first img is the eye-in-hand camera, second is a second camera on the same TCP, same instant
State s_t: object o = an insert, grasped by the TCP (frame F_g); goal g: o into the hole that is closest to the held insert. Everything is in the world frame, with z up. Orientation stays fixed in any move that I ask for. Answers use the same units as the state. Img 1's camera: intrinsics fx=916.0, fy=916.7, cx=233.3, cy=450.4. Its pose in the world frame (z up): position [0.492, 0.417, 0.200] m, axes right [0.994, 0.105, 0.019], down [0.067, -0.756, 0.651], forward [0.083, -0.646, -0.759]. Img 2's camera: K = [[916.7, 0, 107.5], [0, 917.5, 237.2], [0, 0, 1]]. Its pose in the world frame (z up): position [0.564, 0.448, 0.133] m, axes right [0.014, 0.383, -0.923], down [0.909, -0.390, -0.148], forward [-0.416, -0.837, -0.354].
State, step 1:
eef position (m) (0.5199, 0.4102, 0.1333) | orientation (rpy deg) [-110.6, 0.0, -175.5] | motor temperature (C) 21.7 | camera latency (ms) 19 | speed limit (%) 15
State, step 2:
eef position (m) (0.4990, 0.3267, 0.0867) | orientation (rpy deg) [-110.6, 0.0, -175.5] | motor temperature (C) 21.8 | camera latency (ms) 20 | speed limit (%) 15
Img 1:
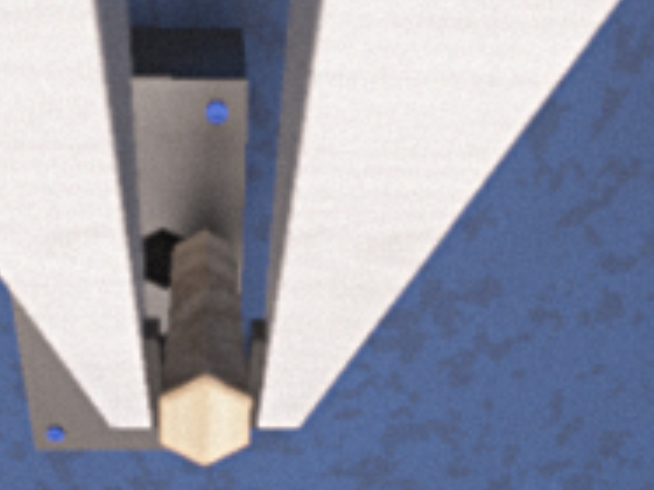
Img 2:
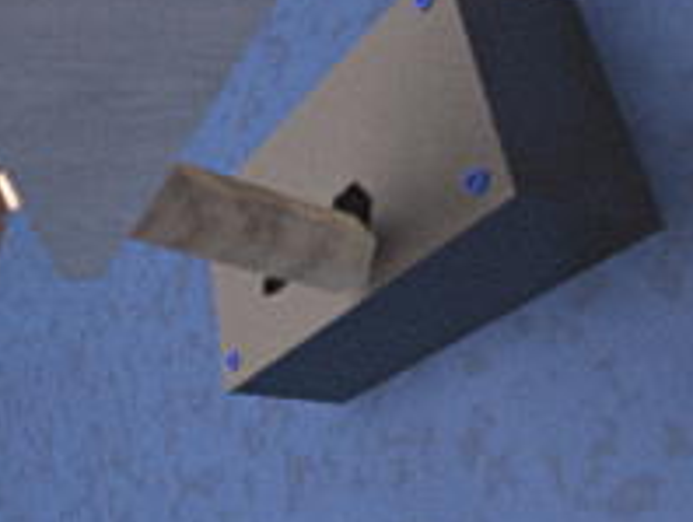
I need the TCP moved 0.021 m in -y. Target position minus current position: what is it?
(0.0000, -0.0210, 0.0000)

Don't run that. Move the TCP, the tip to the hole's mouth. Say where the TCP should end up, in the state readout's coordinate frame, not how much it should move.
(0.4905, 0.3254, 0.0844)
